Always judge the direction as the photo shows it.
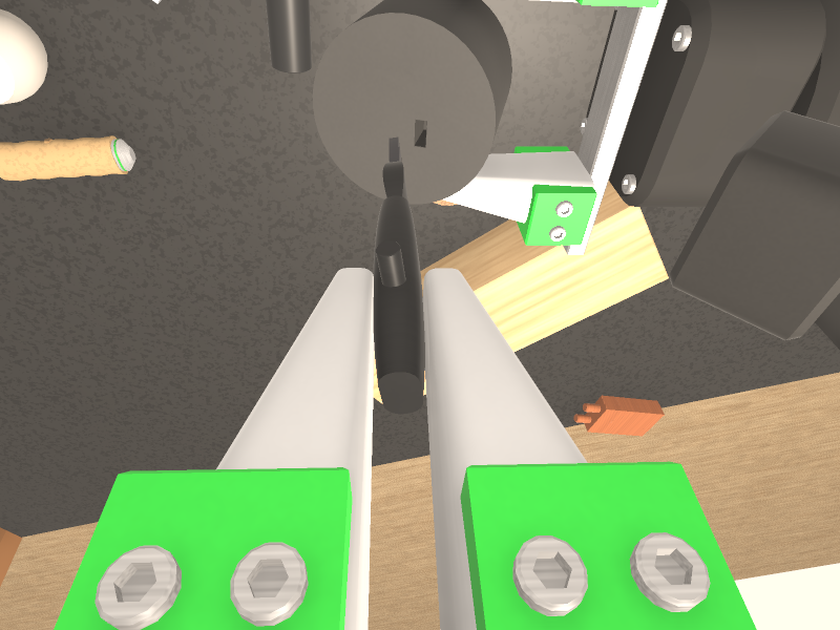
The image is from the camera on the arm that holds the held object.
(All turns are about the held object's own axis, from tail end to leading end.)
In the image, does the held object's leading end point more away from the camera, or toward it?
away
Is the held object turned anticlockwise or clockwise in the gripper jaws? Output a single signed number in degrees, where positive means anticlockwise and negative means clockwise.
+9
